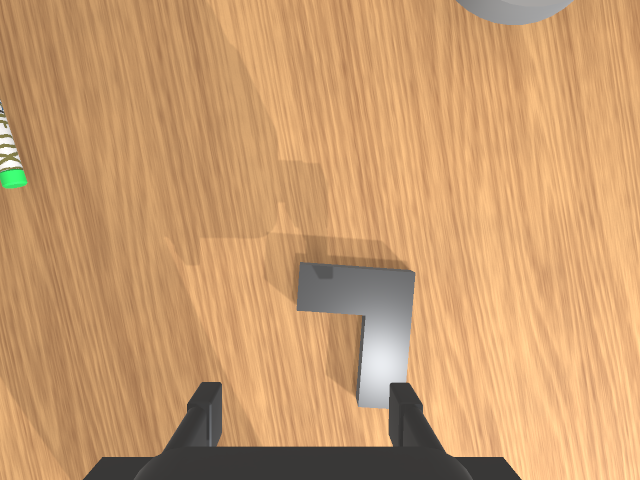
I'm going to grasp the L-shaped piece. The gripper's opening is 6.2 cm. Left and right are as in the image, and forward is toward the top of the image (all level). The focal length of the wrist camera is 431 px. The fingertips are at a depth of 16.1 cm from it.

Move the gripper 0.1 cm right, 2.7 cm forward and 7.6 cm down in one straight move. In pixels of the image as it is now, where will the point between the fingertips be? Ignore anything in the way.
(308, 298)

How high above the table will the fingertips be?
4.6 cm

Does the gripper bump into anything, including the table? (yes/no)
no

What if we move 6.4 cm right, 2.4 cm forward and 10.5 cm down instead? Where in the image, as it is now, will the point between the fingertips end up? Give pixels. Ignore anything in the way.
(410, 295)

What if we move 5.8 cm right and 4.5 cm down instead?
(427, 367)

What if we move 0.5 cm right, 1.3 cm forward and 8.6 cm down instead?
(315, 320)

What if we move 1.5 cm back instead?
(305, 447)

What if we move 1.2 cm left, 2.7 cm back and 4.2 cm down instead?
(280, 427)

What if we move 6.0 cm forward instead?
(305, 248)

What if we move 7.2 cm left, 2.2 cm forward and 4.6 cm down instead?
(153, 321)

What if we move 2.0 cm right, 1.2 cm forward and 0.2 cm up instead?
(359, 379)
